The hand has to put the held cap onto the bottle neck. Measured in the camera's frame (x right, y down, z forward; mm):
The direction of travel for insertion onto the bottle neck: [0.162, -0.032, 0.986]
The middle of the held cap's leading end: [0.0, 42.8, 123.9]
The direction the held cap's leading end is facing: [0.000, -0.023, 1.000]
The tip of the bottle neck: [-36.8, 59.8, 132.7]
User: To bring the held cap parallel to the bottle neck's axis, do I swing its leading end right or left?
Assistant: right
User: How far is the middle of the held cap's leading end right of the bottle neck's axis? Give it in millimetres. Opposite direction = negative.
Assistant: 37.6
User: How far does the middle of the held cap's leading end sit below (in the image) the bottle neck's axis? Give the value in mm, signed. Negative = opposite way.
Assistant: -17.3
